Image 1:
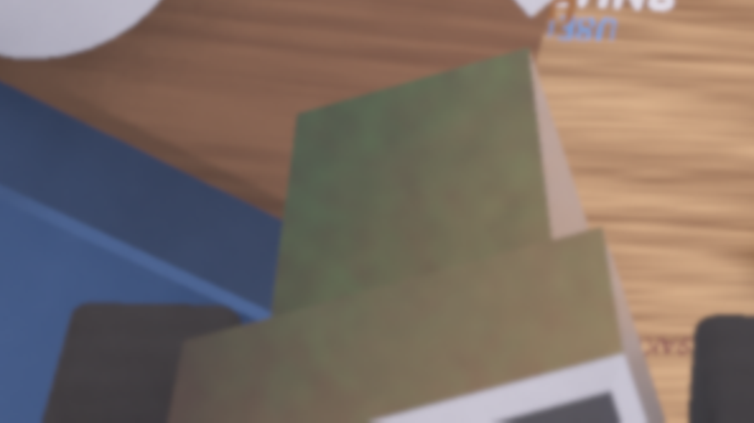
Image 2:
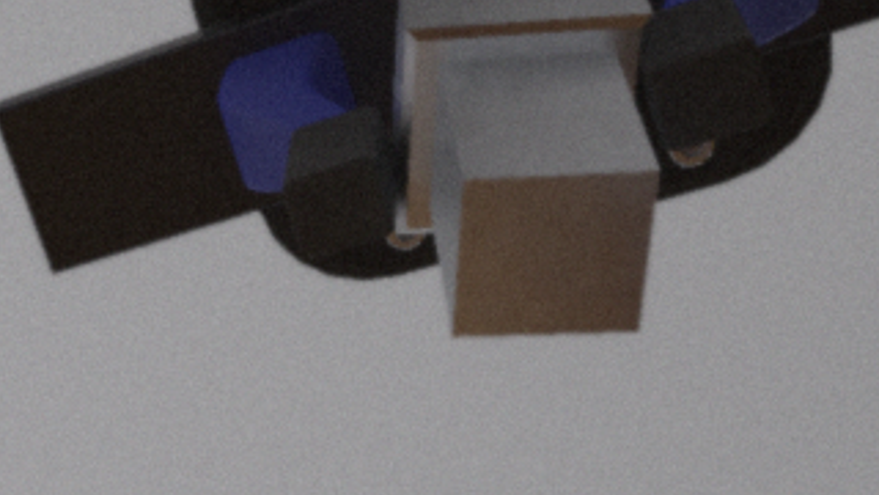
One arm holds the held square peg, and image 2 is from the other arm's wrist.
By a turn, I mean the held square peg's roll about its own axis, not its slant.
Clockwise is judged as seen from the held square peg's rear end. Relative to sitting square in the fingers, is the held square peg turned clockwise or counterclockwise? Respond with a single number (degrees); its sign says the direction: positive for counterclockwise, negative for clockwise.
17.6

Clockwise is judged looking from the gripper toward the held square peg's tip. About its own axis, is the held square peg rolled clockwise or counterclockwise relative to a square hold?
counterclockwise

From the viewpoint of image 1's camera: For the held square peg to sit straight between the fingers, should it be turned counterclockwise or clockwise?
clockwise

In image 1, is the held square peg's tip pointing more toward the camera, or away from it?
away
